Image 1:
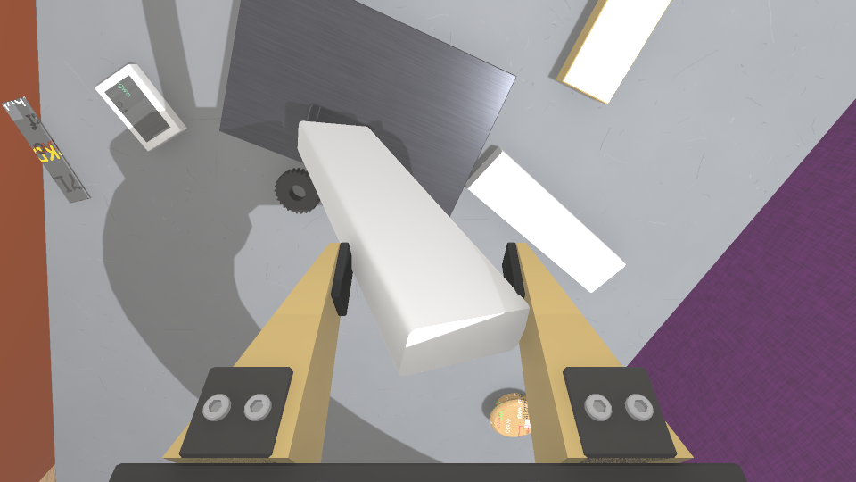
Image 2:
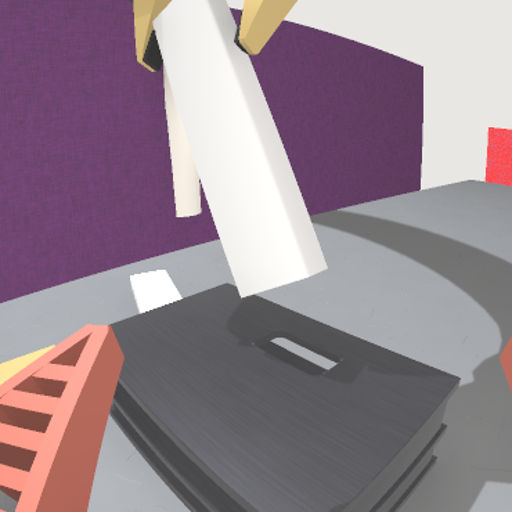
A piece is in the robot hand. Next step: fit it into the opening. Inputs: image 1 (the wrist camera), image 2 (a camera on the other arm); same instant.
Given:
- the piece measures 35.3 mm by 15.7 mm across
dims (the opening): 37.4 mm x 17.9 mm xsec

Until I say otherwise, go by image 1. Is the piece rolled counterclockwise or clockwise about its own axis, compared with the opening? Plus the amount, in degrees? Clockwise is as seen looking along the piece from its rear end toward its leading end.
counterclockwise, 10.9°
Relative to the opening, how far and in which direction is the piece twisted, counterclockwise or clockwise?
It's twisted 10.9° counterclockwise.
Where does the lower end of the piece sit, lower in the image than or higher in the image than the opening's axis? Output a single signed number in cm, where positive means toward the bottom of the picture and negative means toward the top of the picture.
-0.18
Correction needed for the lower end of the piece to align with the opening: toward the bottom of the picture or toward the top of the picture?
down
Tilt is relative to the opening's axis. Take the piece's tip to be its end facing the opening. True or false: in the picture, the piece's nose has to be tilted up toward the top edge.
False
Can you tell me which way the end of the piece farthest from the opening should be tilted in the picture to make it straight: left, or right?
Left
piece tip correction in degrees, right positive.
24.6
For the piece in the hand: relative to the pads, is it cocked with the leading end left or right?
left
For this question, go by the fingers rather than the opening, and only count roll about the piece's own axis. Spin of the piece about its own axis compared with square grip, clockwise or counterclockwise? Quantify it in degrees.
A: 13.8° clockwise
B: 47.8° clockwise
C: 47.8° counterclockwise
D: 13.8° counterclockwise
A
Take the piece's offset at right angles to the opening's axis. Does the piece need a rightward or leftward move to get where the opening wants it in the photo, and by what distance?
Leftward, 4.5 mm
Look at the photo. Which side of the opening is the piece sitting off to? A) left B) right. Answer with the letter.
B
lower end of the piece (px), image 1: [334, 139]
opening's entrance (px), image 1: [338, 131]
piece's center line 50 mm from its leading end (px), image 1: [363, 183]
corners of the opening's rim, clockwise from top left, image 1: [310, 103], [374, 129], [364, 158], [302, 133]
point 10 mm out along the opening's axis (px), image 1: [334, 134]
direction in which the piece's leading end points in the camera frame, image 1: [-0.42, -0.55, 0.72]
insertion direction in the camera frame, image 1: [0.00, -0.45, 0.89]
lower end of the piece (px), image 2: [282, 283]
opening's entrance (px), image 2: [295, 349]
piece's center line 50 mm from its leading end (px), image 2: [240, 164]
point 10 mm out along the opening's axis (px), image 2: [295, 328]
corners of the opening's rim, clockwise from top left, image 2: [250, 341], [279, 327], [344, 356], [315, 376]
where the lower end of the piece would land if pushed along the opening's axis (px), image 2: [284, 349]
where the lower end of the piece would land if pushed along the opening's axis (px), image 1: [345, 128]
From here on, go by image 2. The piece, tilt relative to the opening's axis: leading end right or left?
right
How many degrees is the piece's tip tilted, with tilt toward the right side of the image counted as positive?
18.8°
